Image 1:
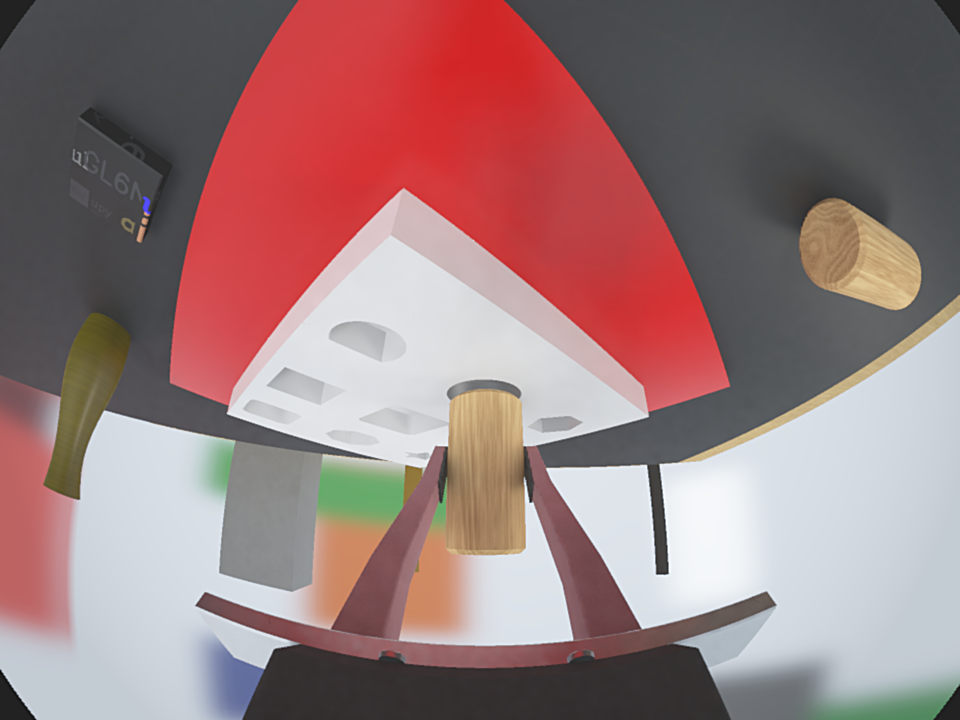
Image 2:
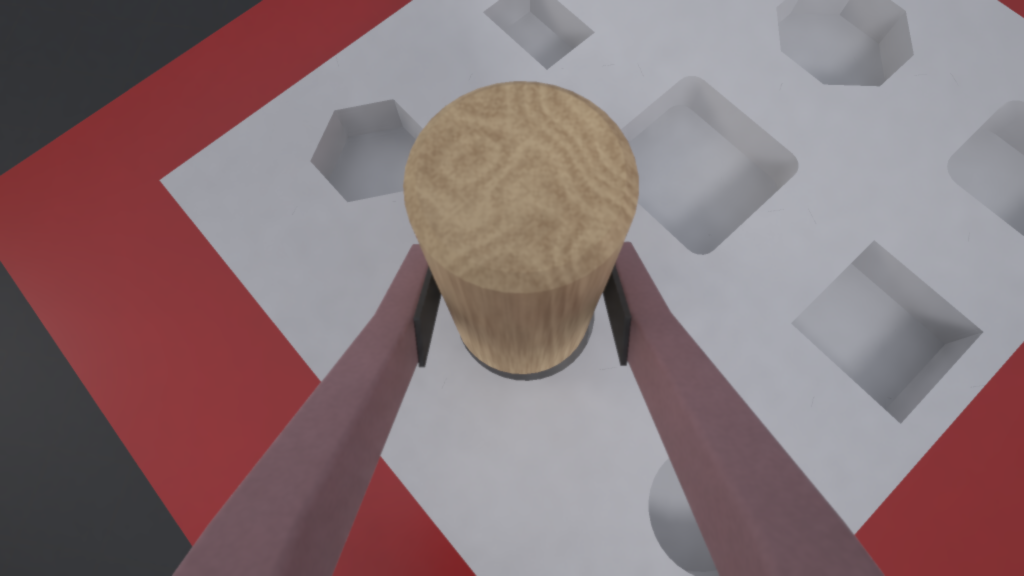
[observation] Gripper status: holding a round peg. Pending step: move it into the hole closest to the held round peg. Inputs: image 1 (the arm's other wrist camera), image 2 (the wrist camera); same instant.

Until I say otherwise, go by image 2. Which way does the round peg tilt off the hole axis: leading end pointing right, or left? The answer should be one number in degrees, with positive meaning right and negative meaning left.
0

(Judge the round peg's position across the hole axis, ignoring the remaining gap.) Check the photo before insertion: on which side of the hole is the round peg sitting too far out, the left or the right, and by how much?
The left, 1 mm
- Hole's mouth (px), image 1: (484, 395)
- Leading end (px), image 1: (485, 401)
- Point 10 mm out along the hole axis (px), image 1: (484, 416)
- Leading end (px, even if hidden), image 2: (521, 308)
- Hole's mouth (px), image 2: (525, 311)
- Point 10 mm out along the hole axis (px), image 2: (525, 299)
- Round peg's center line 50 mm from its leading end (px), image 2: (521, 219)
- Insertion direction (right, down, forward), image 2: [0.02, 0.31, 0.95]
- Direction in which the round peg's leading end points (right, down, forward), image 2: [0.02, 0.30, 0.95]
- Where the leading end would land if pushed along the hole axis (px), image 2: (522, 311)
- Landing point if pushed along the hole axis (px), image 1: (485, 395)
